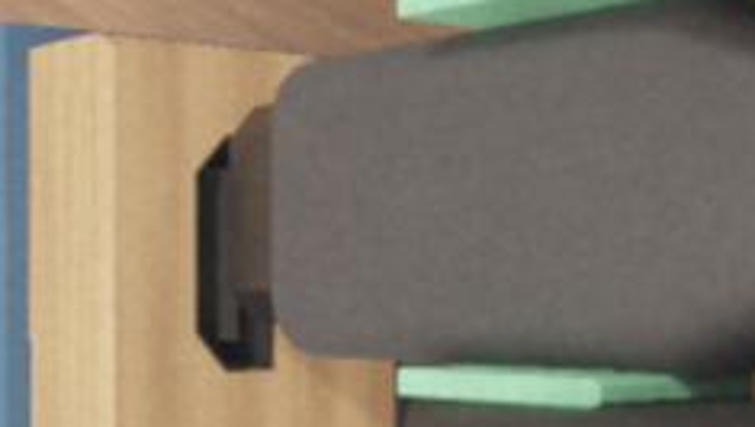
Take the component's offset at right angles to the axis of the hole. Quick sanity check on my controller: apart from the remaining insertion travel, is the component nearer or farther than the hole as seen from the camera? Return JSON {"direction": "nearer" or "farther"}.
{"direction": "farther"}
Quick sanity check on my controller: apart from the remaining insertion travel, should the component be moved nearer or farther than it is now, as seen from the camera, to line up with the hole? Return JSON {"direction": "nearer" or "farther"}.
{"direction": "nearer"}
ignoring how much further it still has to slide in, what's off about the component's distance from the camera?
it's too far
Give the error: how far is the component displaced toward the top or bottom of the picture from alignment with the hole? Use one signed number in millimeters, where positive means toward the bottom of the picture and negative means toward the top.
-2 mm
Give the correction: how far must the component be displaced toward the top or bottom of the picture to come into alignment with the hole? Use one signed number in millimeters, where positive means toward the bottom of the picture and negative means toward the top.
+2 mm
